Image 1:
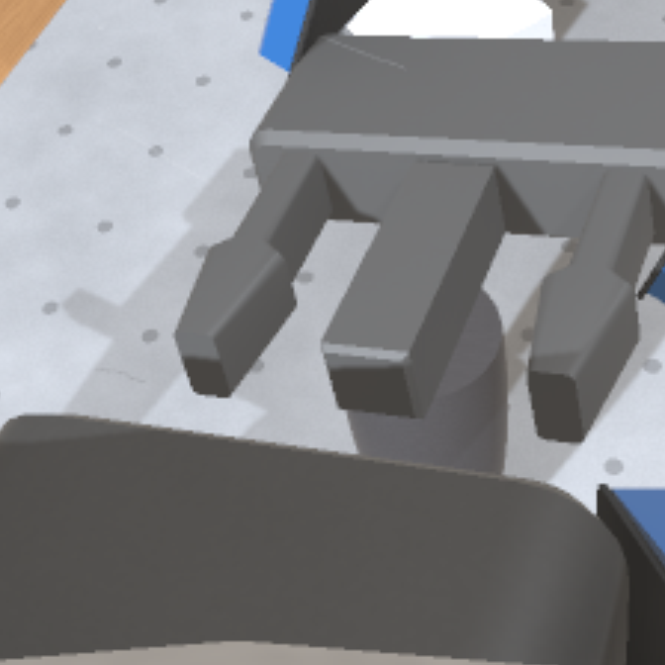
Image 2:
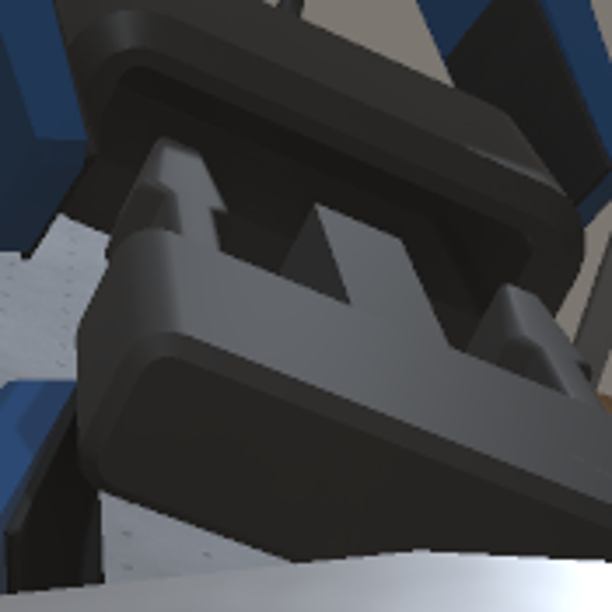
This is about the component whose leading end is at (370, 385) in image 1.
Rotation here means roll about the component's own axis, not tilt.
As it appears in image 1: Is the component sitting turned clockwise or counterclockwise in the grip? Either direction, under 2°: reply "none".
counterclockwise
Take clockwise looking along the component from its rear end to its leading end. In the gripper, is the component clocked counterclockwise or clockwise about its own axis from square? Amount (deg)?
clockwise, 29°
